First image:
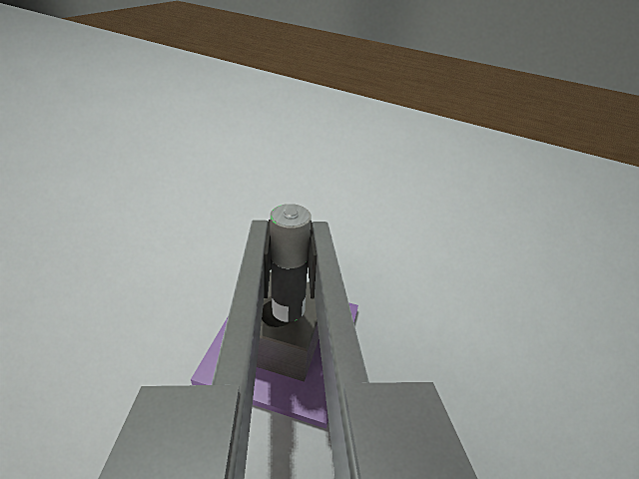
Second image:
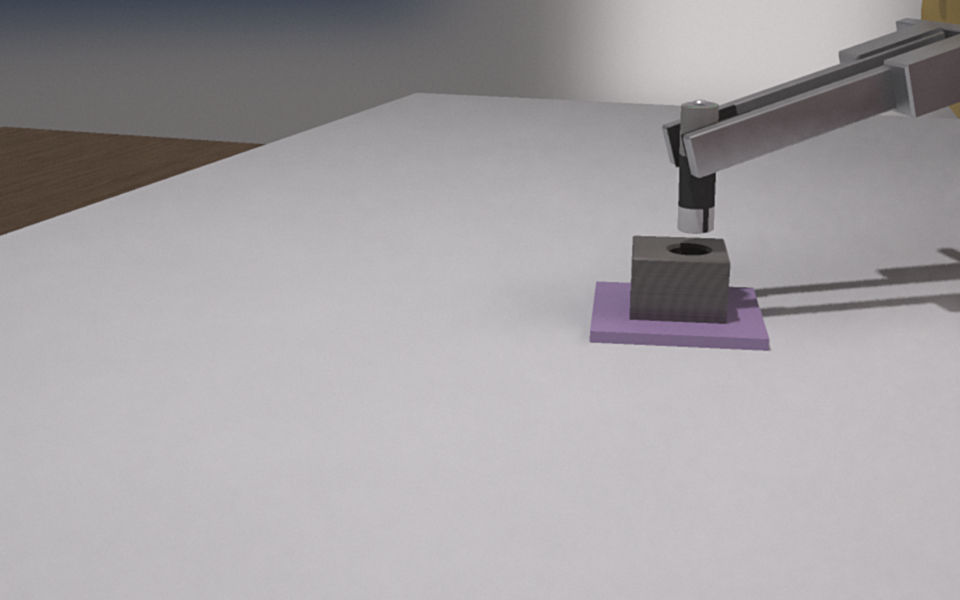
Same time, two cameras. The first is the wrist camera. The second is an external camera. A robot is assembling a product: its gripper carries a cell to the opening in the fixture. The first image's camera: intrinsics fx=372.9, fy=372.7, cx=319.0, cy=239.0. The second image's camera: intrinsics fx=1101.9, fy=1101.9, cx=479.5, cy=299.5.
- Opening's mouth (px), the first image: (277, 311)
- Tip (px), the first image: (288, 309)
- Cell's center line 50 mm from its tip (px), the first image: (290, 214)
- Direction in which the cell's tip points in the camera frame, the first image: [-0.07, 0.77, 0.63]
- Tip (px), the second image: (695, 229)
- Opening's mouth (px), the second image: (689, 249)
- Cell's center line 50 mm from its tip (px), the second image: (699, 103)
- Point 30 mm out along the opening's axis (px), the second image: (693, 174)
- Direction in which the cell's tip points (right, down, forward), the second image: [0.03, 0.94, 0.33]
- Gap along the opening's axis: 6.6 mm
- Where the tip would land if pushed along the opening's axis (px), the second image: (694, 245)
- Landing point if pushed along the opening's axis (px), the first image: (287, 318)

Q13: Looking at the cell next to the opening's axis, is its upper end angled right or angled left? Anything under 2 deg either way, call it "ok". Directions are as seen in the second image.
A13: ok

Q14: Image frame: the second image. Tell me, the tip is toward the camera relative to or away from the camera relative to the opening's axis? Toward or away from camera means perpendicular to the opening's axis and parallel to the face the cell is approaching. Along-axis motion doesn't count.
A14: Away

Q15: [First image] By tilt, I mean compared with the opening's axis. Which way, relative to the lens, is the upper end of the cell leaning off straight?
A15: Away from the lens

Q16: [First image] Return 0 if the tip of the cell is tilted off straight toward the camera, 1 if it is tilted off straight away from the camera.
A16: 0
